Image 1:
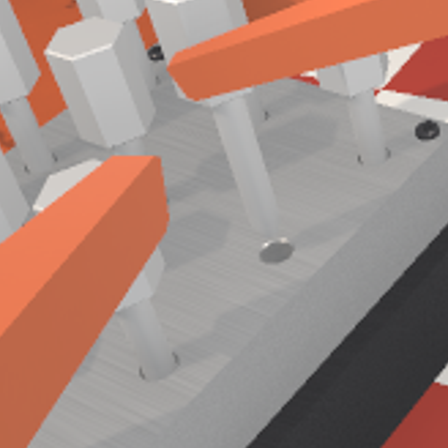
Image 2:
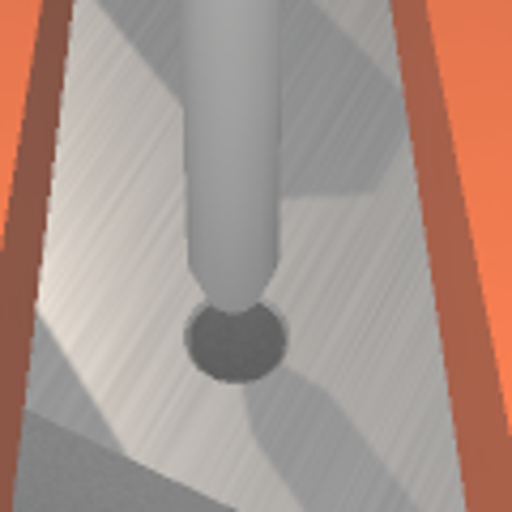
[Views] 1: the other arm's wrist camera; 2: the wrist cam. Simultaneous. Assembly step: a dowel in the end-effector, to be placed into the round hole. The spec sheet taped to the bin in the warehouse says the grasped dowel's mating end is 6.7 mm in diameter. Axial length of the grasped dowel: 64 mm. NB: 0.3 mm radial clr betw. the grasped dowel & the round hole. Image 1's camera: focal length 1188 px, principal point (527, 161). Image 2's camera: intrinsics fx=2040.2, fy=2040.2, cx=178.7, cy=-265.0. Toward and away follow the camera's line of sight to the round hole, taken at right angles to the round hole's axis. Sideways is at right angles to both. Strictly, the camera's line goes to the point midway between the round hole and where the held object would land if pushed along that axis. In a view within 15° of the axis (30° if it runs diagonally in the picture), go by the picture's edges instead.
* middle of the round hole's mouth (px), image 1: (276, 251)
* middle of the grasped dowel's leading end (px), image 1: (269, 231)
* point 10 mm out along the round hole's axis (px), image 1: (265, 217)
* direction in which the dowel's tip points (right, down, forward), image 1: [0.11, 0.78, 0.62]
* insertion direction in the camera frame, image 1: [0.11, 0.78, 0.62]
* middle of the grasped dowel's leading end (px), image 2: (233, 288)
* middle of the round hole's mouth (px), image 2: (236, 336)
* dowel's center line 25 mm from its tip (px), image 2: (231, 69)
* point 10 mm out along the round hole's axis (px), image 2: (236, 258)
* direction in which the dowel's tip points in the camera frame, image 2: [0.02, 0.76, 0.65]
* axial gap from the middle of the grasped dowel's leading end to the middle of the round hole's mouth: 0.006 m
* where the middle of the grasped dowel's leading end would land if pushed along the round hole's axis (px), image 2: (233, 336)
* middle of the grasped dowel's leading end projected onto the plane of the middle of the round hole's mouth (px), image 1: (275, 252)
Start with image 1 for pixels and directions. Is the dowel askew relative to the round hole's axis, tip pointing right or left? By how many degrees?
0 degrees
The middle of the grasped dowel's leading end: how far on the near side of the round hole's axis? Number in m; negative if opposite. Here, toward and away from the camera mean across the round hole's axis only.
0.000
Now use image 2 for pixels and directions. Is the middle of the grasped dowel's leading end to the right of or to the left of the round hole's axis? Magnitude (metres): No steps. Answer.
0.000 m
